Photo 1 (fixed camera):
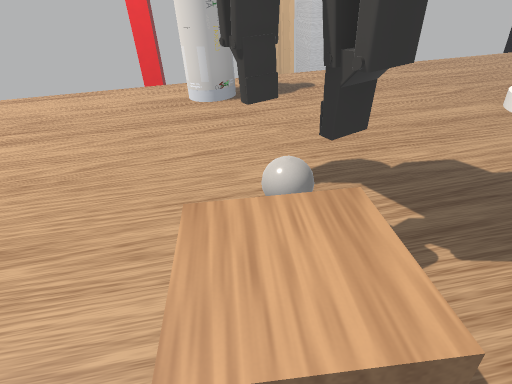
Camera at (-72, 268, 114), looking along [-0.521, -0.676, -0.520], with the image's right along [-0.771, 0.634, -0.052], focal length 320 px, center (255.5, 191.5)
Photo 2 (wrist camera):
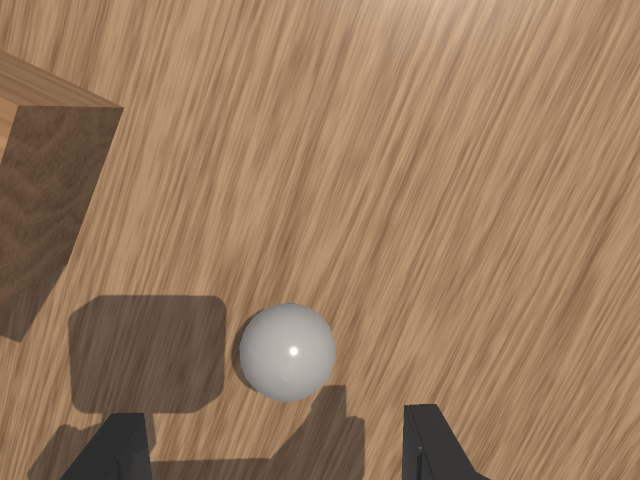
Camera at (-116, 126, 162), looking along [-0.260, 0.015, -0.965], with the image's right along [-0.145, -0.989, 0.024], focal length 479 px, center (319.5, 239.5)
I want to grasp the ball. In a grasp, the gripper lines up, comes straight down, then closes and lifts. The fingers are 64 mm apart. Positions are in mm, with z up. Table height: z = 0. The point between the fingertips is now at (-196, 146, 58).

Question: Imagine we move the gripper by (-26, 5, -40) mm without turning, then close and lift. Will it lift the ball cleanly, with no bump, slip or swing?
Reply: No.
